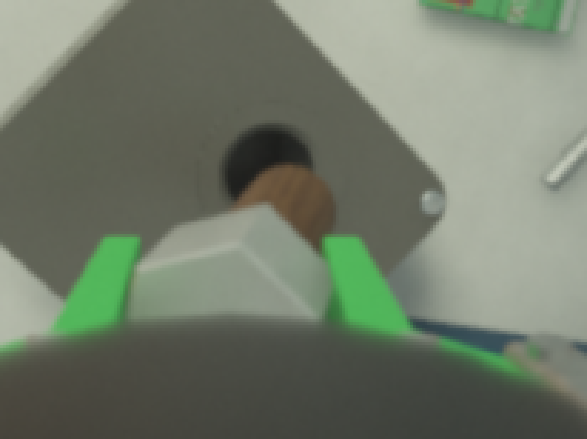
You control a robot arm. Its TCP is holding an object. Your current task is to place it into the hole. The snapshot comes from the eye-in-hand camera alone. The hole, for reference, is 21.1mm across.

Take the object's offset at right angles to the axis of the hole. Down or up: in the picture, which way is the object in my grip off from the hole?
down

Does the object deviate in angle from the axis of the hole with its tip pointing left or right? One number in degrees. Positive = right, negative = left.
21

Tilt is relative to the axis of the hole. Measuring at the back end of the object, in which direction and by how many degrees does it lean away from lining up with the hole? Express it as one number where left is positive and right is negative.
+21°

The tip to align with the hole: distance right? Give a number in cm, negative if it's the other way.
0.01
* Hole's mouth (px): [271, 176]
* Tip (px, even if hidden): [290, 210]
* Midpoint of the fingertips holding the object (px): [231, 275]
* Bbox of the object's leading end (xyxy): [251, 171, 329, 248]
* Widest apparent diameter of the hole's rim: 92 px
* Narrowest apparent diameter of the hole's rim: 88 px
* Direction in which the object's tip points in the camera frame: [0.19, -0.19, 0.96]
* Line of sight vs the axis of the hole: 16 degrees
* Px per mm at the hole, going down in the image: 4.3
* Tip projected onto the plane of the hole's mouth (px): [271, 192]
